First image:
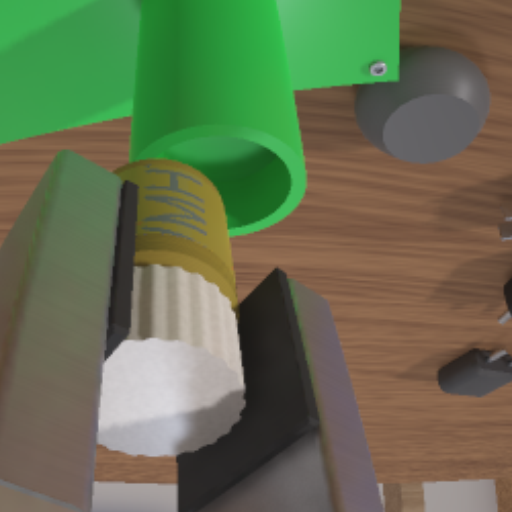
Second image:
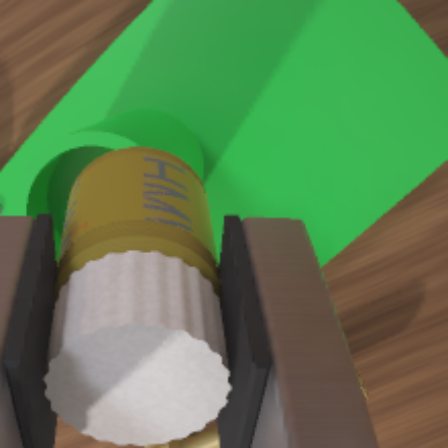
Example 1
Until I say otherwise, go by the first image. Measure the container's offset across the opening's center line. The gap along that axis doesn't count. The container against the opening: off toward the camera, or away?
toward the camera
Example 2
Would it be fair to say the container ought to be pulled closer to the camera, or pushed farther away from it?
pushed
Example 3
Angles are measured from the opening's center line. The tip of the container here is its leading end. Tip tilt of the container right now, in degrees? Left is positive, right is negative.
+2°
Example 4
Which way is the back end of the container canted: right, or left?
It's canted right.
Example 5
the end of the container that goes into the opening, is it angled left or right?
left
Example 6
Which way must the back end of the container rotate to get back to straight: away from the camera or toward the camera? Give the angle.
Away from the camera, 21°
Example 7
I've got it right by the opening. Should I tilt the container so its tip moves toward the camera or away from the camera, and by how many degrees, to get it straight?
Tip toward the camera, 21°
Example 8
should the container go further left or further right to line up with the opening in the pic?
further right
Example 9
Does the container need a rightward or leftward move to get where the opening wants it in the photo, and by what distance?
Rightward, 9.9 mm
